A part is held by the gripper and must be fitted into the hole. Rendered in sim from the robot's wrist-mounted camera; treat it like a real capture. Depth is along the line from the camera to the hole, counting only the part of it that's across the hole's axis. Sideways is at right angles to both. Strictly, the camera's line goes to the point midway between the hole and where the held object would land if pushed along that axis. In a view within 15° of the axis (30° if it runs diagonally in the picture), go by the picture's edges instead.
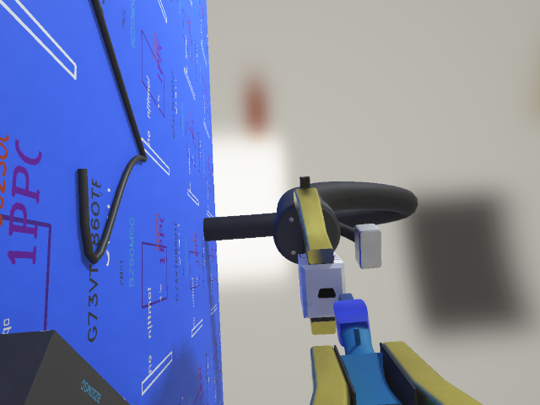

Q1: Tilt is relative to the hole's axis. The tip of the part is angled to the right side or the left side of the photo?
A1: It is angled to the right side.
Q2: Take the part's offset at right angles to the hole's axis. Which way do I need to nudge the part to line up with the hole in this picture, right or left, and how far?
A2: Left, 9.3 mm
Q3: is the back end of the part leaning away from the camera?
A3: yes
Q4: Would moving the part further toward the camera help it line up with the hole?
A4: Yes
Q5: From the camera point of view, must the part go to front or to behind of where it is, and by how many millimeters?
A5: To front, 6.2 mm
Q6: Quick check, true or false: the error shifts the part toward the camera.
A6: False
